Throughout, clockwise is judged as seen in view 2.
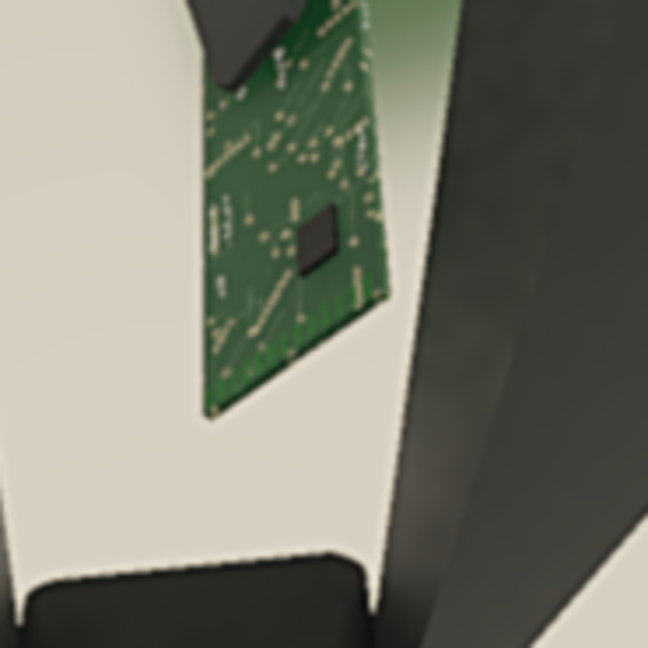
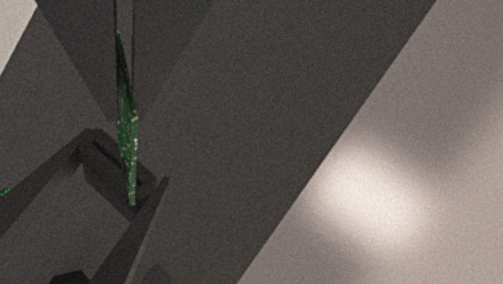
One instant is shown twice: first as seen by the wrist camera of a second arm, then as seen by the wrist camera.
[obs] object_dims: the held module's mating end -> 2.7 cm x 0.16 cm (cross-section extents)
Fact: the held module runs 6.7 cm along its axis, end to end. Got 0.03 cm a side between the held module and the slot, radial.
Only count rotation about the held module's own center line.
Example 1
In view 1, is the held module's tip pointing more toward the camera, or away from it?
toward
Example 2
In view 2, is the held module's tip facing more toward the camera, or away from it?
away
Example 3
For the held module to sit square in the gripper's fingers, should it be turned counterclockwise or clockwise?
clockwise
